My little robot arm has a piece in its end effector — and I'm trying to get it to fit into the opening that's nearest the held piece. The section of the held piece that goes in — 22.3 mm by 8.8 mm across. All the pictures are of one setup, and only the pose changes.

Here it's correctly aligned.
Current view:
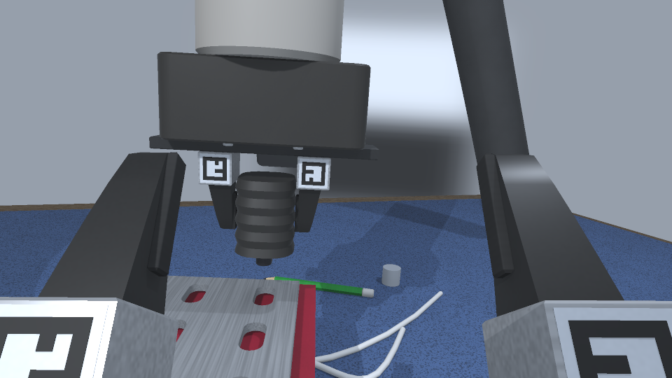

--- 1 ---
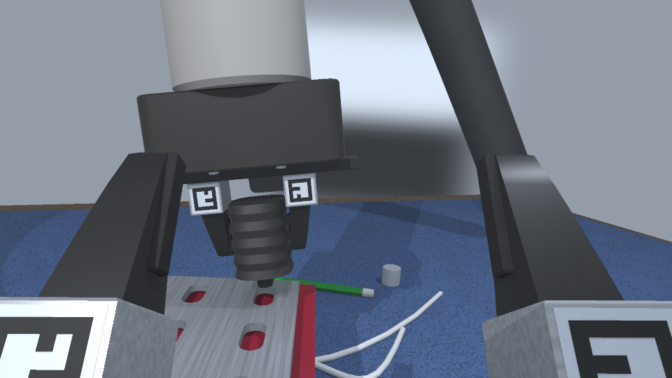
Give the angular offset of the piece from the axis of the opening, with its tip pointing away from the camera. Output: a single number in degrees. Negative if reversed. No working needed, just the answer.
-5
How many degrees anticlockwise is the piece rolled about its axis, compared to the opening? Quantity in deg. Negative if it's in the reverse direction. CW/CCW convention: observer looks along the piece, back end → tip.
0
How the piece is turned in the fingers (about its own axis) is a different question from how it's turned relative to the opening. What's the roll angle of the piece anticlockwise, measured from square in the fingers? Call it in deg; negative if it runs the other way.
0
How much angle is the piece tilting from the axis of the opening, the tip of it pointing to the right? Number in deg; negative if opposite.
8

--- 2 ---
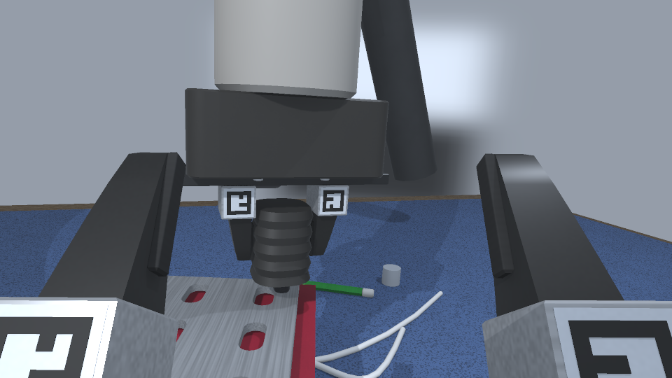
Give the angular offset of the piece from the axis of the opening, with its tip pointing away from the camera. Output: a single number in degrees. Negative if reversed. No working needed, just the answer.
0
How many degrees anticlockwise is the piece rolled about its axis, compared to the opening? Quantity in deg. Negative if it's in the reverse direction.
17
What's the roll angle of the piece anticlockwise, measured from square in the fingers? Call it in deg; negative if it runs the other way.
0
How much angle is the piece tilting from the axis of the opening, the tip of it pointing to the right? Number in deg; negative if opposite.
0
